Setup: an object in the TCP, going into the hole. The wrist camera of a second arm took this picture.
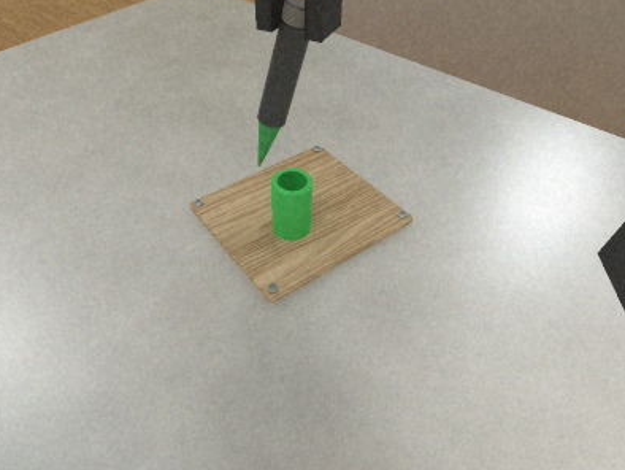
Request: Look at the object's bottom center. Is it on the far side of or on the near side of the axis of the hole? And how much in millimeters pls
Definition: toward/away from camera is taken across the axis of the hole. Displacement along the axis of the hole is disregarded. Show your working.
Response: Bottom at (259, 165), hole at (292, 180)
Gap along the axis ≈ 10.0 mm
Pushed straight in, it lands at (259, 179)
Its miss has a component of 2.1 px to the far side
Scale that way ≈ 1.11 px/mm
Offset = 2.1 / 1.11 = 1.9 mm
Final answer: 1.9 mm to the far side
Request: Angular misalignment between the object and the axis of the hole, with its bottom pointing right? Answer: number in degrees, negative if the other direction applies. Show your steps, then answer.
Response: Bottom at (259, 165)
50 mm back along its center line: (278, 93)
If it were straight, that would be at (256, 90)
The difference has a component of 21.7 px right
At about 1.93 px/mm, that's 21.7 / 1.93 = 11.2 mm
Its tail end leans asin(11.2 / 50) = 13° that way, so its bottom points left
Final answer: -13
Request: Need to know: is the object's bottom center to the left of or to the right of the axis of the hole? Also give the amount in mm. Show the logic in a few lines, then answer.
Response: Bottom at (259, 165), hole at (292, 180)
Gap along the axis ≈ 10.0 mm
Pushed straight in, it lands at (259, 179)
Its miss has a component of 32.7 px left
Scale that way ≈ 1.7 px/mm
Offset = 32.7 / 1.7 = 19.2 mm
Final answer: 19.2 mm left
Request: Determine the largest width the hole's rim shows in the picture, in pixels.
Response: 30
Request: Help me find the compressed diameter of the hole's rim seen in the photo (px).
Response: 20
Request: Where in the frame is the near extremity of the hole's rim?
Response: (292, 191)
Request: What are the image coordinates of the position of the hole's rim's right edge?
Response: (307, 180)
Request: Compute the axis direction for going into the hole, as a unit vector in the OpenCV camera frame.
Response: [0.03, 0.78, 0.62]
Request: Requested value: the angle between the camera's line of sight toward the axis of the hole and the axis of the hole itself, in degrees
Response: 49
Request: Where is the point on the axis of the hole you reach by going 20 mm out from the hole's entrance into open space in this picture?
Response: (292, 153)
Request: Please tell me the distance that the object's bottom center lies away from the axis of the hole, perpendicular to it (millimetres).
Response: 19.3
